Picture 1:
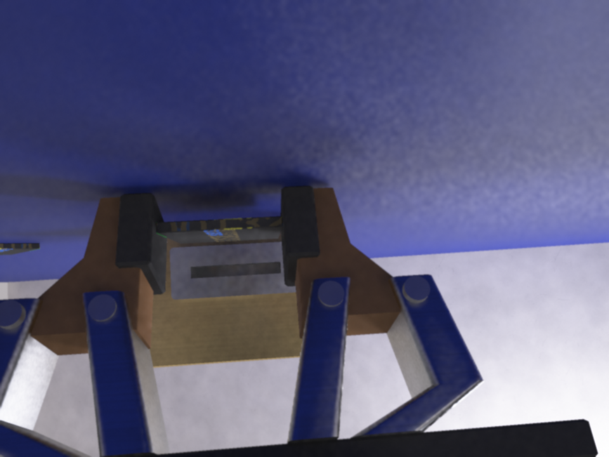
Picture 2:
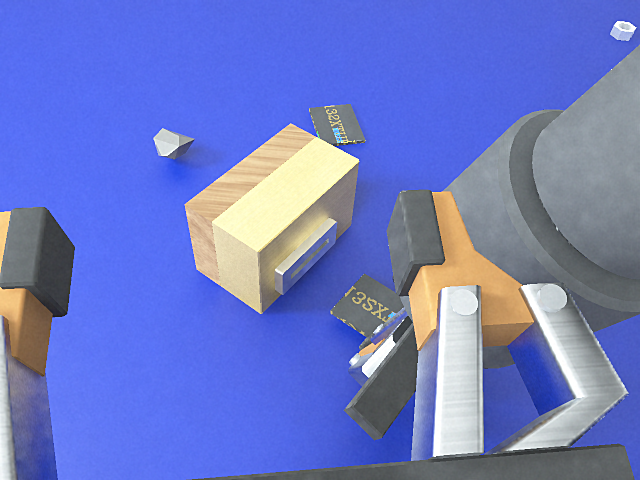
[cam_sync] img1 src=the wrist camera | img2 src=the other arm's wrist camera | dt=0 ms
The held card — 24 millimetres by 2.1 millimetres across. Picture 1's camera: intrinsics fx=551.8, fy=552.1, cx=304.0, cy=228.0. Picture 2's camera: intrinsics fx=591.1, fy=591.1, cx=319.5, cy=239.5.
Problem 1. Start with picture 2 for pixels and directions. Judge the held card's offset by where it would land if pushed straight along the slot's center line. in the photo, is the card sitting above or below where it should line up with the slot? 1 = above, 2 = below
2
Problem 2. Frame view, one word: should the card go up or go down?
up
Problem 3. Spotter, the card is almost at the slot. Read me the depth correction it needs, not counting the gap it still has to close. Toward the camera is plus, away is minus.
+6.9 mm
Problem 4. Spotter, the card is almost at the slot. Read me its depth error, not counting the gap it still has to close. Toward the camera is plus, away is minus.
-6.9 mm
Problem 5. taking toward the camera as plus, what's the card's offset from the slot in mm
-6.9 mm
